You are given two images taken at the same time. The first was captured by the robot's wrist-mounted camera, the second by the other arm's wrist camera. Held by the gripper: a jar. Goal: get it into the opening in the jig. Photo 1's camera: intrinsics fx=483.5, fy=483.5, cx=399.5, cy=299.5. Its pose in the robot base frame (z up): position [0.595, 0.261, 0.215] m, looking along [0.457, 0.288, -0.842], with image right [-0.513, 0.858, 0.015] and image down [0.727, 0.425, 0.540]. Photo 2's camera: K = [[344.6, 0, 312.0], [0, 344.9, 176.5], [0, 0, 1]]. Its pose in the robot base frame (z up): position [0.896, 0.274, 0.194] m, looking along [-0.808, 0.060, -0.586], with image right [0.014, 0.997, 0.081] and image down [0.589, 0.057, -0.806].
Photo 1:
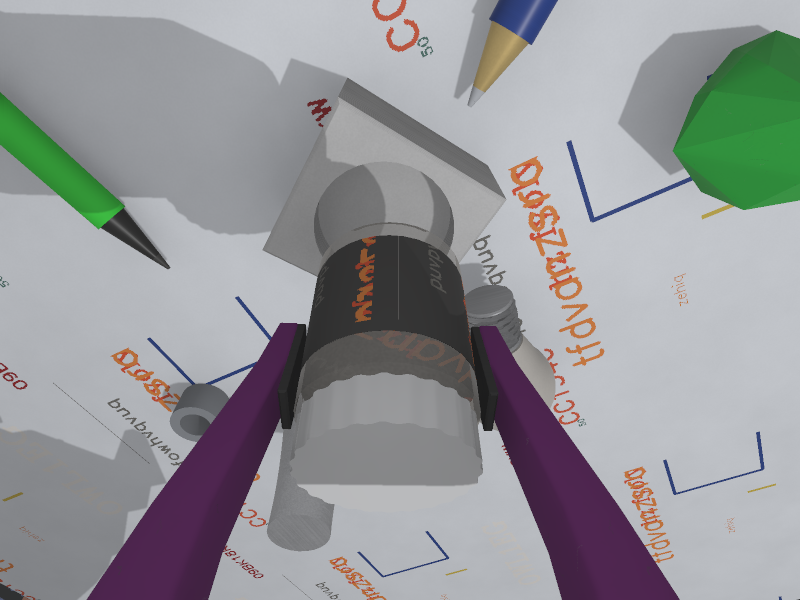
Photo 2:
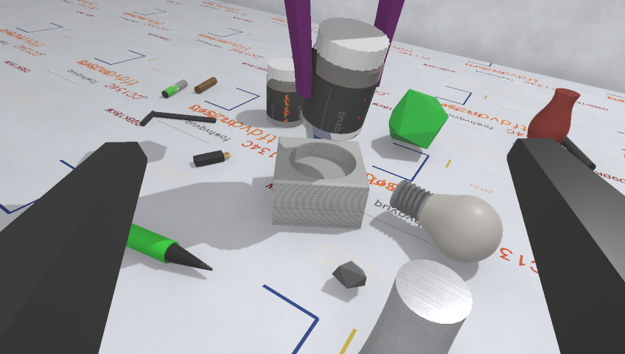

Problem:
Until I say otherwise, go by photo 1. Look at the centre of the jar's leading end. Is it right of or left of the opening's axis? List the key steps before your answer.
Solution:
Leading end at (389, 276), opening at (384, 231)
Gap along the axis ≈ 33.2 mm
Pushed straight in, it lands at (390, 234)
Its miss has a component of 6.1 px right
Scale that way ≈ 2.59 px/mm
Offset = 6.1 / 2.59 = 2.4 mm
So: Right
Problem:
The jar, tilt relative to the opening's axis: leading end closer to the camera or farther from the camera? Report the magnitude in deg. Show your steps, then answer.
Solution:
Leading end at (389, 276)
50 mm back along its center line: (387, 406)
If it were straight, that would be at (389, 379)
The difference has a component of 30.1 px farther from the camera
At about 2.96 px/mm, that's 30.1 / 2.96 = 10.2 mm
Its tail end leans asin(10.2 / 50) = 12° that way, so its leading end points closer to the camera
So: 12 degrees closer
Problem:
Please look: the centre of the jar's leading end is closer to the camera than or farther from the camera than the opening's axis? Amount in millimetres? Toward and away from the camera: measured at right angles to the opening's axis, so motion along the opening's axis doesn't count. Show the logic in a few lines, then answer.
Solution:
Photo 1: leading end at (389, 276), opening at (384, 231)
Photo 2: leading end at (330, 122), opening at (322, 159)
Let g be the gap along the axis, d the offset away from photo 1's camera, and s the offset to the right in photo 1
s ≈ 2.3 mm
In photo 1 it looks 14.8 mm out along the axis: 0.42 g + 0.91 d - 0.01 s = 14.8
In photo 2 it looks 28.1 mm out along the axis: 0.84 g - 0.44 d + 0.31 s = 28.1
Solving: g = 33.1 mm, d = 1.0 mm
So: 1.0 mm farther
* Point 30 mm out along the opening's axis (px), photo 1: (383, 269)
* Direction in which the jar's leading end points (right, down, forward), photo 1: [0.00, -0.70, 0.71]
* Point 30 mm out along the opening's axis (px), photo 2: (326, 125)
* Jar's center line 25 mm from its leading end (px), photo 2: (338, 93)
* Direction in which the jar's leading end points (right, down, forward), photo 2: [-0.18, 0.68, 0.71]
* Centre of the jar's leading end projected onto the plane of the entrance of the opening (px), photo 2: (326, 159)
